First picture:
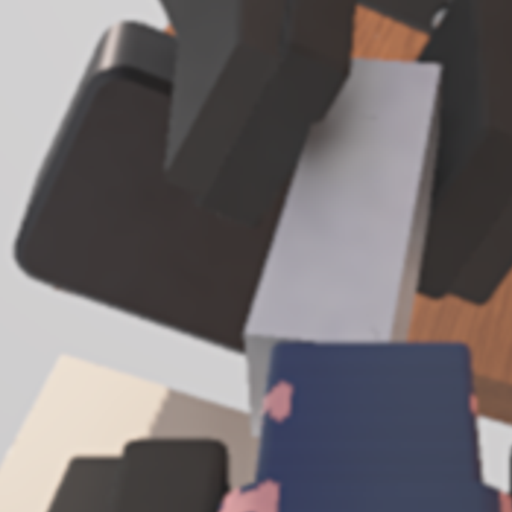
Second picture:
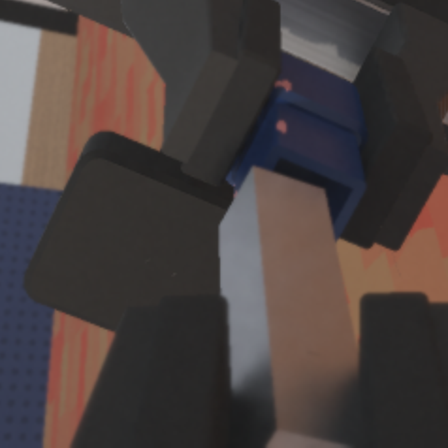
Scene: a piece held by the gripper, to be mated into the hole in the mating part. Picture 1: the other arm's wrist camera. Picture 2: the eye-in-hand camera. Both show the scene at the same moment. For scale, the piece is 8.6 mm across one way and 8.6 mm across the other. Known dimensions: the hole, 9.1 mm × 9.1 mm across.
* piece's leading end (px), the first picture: [317, 393]
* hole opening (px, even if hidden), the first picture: [370, 422]
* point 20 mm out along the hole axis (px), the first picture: [373, 218]
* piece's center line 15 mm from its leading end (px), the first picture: [358, 224]
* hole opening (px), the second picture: [298, 206]
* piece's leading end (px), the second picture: [271, 207]
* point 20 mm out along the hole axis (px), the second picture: [305, 337]
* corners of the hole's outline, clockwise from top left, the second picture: [279, 156], [353, 188], [317, 254], [244, 224]
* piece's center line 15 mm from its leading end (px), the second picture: [285, 323]
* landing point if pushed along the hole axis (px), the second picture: [271, 197]
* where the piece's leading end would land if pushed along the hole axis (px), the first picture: [315, 419]
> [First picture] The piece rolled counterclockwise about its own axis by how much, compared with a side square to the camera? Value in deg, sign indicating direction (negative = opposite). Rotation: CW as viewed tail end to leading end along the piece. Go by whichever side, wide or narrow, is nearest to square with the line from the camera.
-11.1
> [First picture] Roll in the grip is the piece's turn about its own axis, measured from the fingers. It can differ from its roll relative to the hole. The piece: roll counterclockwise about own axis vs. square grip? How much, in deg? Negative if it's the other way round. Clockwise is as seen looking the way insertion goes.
-27.2
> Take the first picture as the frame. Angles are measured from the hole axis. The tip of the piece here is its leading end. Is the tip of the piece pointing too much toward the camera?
No
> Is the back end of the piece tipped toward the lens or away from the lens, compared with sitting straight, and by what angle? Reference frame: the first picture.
Toward the lens, 6.5°
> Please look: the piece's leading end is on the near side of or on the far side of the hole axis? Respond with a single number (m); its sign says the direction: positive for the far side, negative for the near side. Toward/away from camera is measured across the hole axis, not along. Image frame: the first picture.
-0.0001
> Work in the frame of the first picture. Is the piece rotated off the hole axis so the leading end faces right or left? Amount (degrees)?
8.1 degrees left
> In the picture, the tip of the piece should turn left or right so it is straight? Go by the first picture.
right
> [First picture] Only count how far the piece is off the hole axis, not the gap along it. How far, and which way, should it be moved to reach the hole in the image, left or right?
3.2 mm right
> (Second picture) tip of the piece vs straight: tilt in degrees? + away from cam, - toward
-9.3°
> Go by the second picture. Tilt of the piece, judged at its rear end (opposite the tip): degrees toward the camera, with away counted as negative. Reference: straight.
-9.3°
